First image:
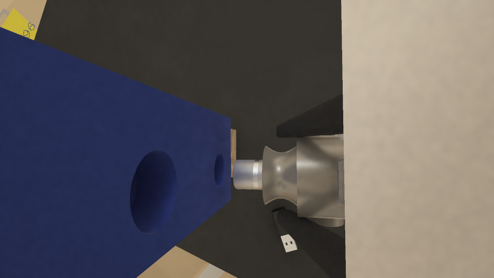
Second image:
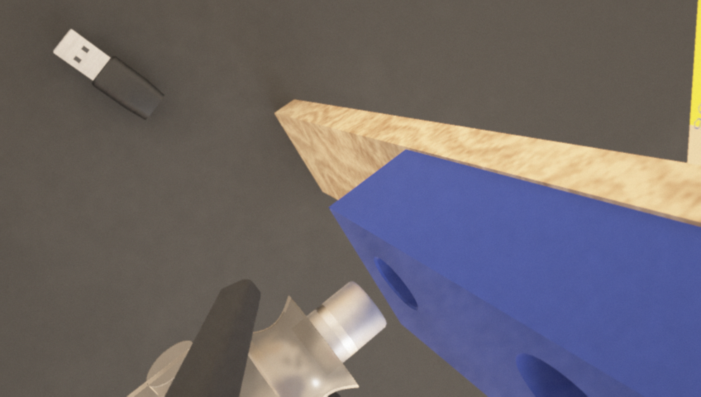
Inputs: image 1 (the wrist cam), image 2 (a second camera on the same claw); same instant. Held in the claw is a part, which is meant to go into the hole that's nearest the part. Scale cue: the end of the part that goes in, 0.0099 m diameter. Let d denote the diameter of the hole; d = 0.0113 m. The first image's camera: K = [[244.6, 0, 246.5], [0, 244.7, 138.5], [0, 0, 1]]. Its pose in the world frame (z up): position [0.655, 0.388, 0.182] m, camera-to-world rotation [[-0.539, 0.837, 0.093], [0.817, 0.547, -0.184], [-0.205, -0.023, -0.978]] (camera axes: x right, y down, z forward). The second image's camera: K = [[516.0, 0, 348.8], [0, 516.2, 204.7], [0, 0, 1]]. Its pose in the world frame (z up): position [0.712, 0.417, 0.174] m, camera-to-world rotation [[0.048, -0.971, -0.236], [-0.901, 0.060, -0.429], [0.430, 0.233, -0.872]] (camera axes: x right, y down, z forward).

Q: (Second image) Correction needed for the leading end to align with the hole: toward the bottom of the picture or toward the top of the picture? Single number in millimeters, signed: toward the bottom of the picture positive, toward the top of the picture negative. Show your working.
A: Leading end at (368, 302), hole at (395, 283)
Gap along the axis ≈ 6.1 mm
Pushed straight in, it lands at (395, 280)
Its miss has a component of 2.3 px toward the top of the picture
Scale that way ≈ 5.68 px/mm
Offset = 2.3 / 5.68 = 0.4 mm
Answer: 0.4
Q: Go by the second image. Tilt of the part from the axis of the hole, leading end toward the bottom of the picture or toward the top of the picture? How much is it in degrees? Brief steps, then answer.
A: Leading end at (368, 302)
20 mm back along its center line: (276, 378)
If it were straight, that would be at (276, 378)
The difference has a component of 0.0 px toward the top of the picture
At about 6.12 px/mm, that's 0.0 / 6.12 = 0.0 mm
Its tail end leans asin(0.0 / 20) = 0° that way
Answer: 0°
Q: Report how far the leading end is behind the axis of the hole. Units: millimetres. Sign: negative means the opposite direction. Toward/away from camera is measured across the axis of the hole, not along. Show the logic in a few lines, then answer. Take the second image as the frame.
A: The second image: leading end at (368, 302), hole at (395, 283)
The first image: leading end at (236, 174), hole at (220, 170)
Let g be the gap along the axis, d the offset away from the second image's camera, and s the offset downward in the second image
s ≈ -0.4 mm
In the second image it looks 5.7 mm out along the axis: 0.98 g + 0.2 d = 5.7
In the first image it looks 1.3 mm across the axis (down is positive): -0.68 d - 0.74 s = 1.3
Solving: g = 6.1 mm, d = -1.5 mm
Answer: -1.5
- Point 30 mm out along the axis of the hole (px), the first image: (308, 171)
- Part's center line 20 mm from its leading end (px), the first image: (296, 175)
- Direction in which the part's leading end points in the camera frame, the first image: [-0.98, 0.01, 0.20]
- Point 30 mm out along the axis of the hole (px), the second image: (259, 395)
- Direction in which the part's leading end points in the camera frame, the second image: [0.78, -0.59, 0.22]
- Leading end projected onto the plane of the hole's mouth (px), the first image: (219, 173)
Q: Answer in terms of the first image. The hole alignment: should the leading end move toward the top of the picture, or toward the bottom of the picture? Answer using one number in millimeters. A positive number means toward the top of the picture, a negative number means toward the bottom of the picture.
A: 1.3
